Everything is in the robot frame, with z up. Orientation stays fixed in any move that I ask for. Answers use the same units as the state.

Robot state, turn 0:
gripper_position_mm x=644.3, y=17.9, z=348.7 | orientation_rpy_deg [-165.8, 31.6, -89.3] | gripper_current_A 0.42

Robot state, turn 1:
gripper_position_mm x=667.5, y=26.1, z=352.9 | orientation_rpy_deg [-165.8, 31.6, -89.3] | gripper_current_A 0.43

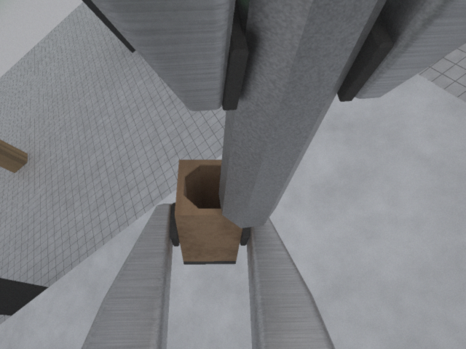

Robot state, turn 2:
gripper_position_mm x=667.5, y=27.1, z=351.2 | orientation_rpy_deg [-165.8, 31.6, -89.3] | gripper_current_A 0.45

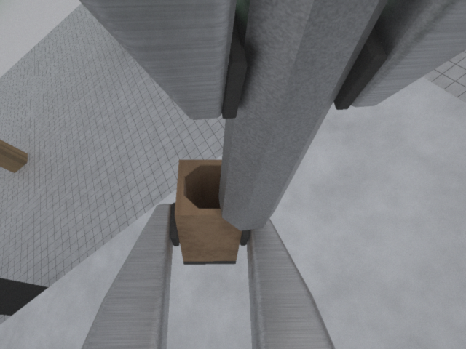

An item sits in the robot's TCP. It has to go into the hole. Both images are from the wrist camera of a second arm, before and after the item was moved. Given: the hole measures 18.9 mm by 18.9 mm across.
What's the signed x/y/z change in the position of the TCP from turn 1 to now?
x=0.0, y=1.0, z=-1.7
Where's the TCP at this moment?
x=667.5, y=27.1, z=351.2
